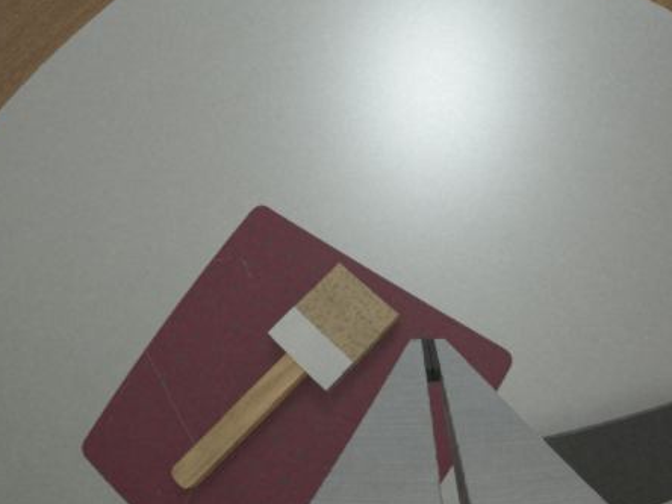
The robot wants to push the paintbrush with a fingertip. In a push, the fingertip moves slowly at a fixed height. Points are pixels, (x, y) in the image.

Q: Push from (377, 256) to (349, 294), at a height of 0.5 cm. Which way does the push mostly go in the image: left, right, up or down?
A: down

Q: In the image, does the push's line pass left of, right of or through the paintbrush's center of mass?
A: Through it

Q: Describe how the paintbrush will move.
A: It slides along with almost no turn.
